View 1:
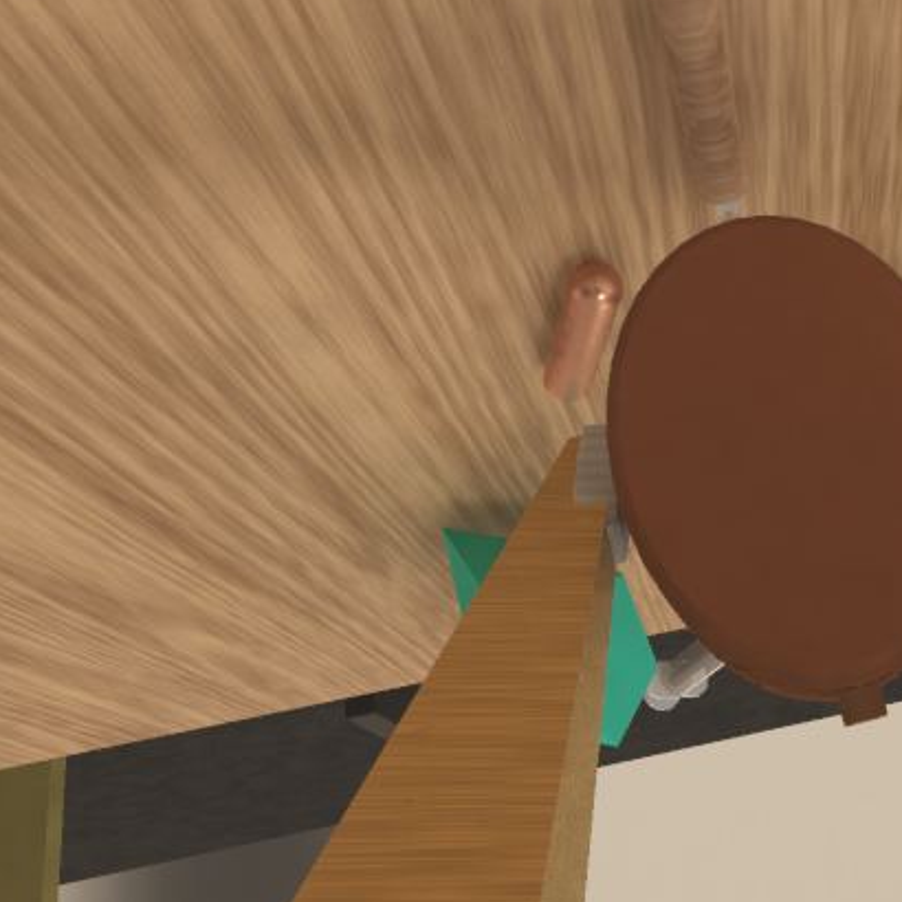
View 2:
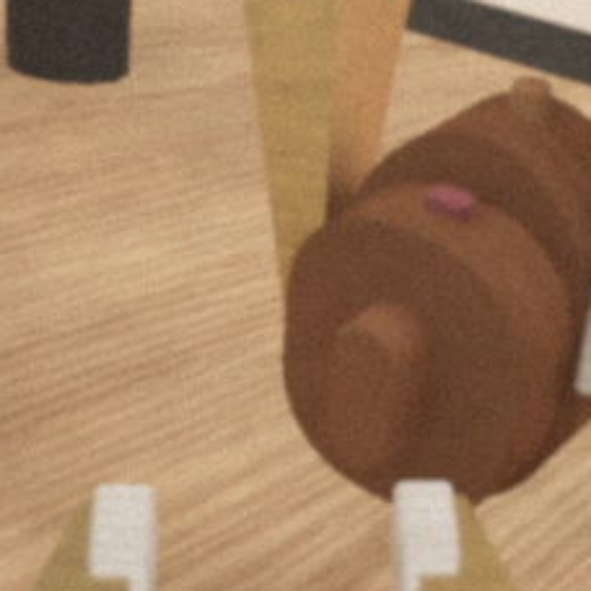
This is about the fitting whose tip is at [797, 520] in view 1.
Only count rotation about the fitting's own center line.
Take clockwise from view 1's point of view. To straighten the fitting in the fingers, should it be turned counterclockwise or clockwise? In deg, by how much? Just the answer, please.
Clockwise, 14°
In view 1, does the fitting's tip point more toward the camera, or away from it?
Away
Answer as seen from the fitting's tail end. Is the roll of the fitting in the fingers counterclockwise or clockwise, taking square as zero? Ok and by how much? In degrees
Counterclockwise, 14°
